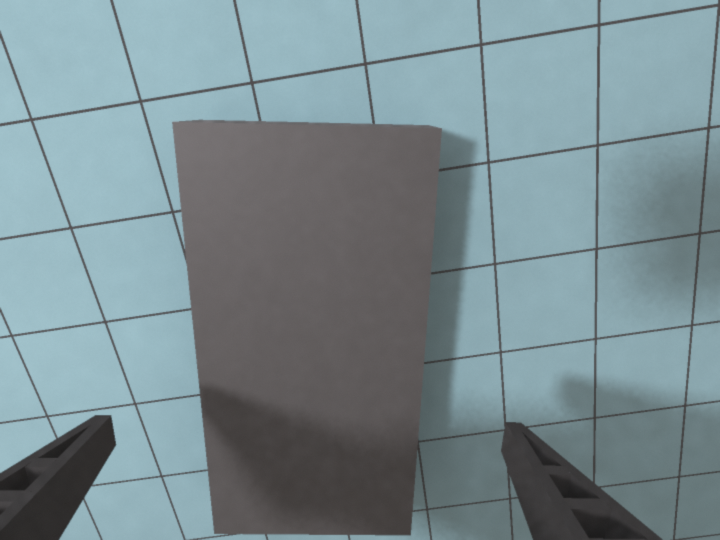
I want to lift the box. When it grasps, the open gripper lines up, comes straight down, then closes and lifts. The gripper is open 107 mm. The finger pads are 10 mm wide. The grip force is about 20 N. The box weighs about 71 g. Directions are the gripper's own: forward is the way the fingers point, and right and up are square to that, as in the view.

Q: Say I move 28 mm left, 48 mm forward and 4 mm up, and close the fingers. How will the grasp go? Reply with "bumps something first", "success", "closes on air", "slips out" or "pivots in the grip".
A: bumps something first

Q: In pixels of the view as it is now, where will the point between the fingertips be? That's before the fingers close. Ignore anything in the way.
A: (245, 338)
